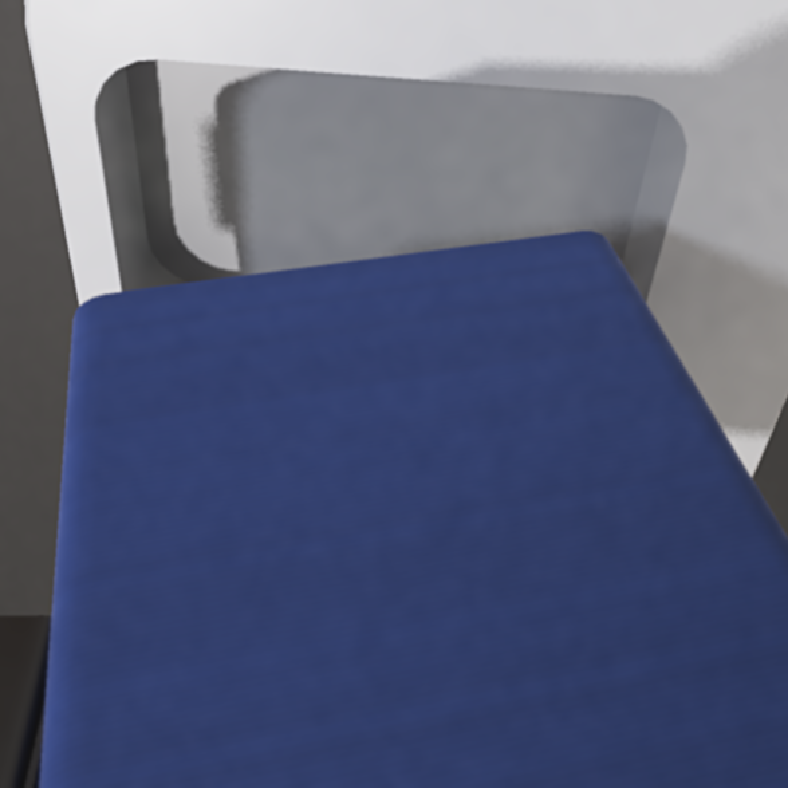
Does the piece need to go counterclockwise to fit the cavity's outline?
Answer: No
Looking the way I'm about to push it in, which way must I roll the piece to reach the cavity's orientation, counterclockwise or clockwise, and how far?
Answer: Clockwise, 5.2°.
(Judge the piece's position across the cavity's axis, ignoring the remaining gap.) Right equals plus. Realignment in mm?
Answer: 2 mm
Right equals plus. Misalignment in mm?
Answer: -2 mm
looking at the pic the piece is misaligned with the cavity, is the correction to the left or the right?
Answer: to the right
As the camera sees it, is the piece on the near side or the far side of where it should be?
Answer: the far side
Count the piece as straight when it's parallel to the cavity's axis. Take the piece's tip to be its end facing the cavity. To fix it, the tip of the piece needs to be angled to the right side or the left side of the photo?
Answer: It needs to be angled to the right side.
